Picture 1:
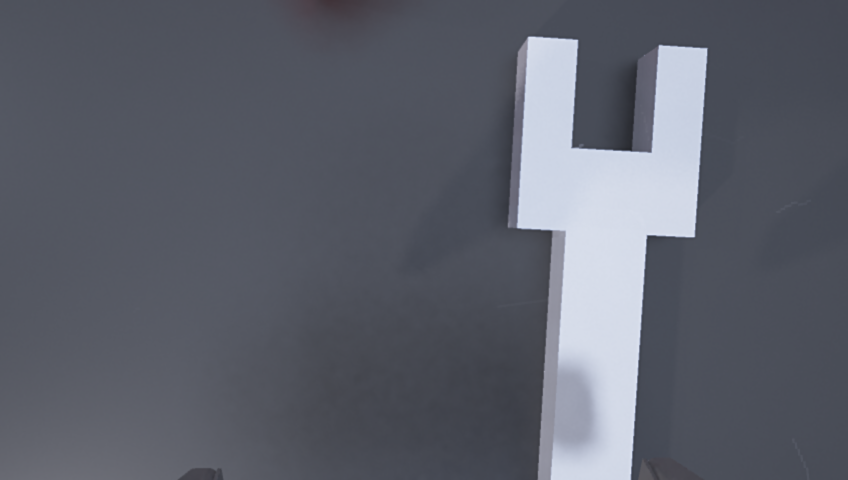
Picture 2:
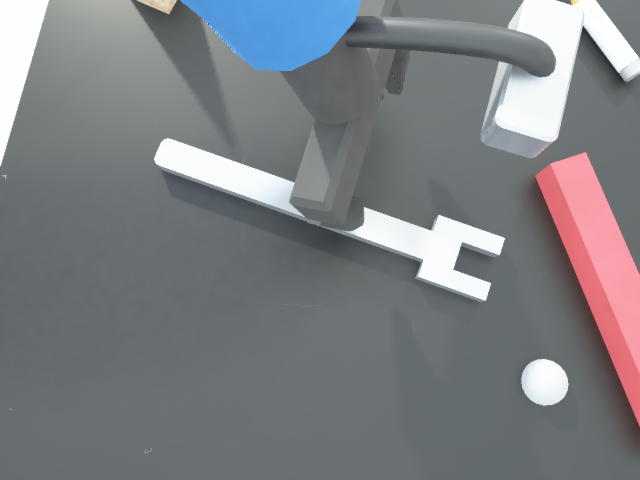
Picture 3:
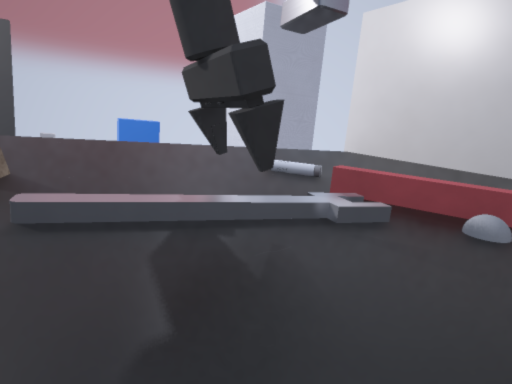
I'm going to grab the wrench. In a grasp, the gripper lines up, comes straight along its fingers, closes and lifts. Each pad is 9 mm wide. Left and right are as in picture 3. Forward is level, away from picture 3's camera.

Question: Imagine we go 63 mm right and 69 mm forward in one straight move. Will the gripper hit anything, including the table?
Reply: No
